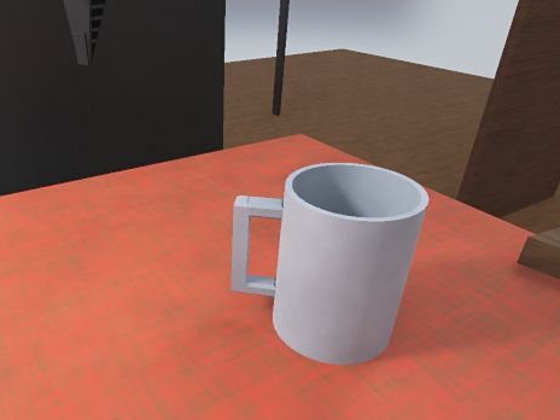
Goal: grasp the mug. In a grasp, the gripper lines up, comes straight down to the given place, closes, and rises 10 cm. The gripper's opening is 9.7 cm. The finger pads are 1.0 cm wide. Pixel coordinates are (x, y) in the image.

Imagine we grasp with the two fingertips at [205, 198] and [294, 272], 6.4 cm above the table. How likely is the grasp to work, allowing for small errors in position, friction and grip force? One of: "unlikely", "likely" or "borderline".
borderline
